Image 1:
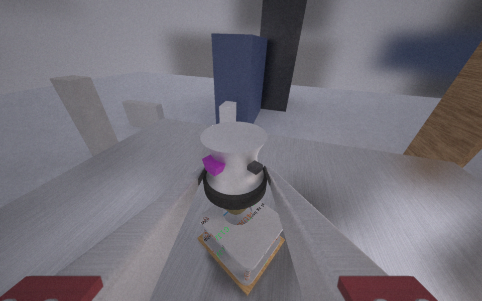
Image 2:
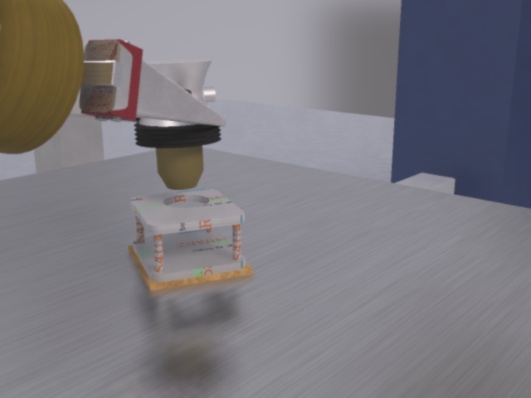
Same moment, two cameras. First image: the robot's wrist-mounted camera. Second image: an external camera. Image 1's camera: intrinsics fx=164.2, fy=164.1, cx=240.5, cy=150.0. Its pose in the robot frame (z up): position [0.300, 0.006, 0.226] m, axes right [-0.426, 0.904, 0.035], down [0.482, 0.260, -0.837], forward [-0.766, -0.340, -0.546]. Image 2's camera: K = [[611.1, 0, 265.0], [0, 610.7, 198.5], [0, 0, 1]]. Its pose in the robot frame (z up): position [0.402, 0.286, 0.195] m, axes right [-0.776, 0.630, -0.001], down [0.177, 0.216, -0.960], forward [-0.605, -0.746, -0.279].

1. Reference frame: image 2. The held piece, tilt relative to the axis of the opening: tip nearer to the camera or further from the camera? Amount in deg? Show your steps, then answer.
If it were straight, the held piece would be seen about 75° from end-on
It's seen about 76° from end-on
Its top leans 76 - 75 = 1° further from the camera, so its tip points nearer to the camera
Answer: Nearer, 1°

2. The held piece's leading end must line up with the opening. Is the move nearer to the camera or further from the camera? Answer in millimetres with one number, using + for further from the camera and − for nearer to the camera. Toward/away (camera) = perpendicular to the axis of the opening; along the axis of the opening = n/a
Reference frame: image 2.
0.1

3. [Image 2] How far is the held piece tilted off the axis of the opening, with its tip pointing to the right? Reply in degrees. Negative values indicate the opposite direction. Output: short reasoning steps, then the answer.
Tip at (181, 186)
50 mm back along its center line: (176, 107)
If it were straight, that would be at (178, 107)
The difference has a component of 2.2 px to the left
At about 1.64 px/mm, that's 2.2 / 1.64 = 1.3 mm
Its top leans asin(1.3 / 50) = 1° that way, so its tip points to the right
Answer: 1
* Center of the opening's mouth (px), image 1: (237, 211)
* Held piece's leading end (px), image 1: (235, 206)
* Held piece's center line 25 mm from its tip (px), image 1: (235, 187)
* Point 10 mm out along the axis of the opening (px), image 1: (238, 204)
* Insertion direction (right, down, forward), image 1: [-0.04, 0.84, 0.55]
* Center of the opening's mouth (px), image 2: (186, 201)
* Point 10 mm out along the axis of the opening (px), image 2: (185, 185)
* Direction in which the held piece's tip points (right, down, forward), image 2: [0.03, 0.96, 0.26]
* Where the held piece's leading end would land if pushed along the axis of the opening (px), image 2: (182, 201)
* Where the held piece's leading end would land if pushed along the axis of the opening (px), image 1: (235, 212)
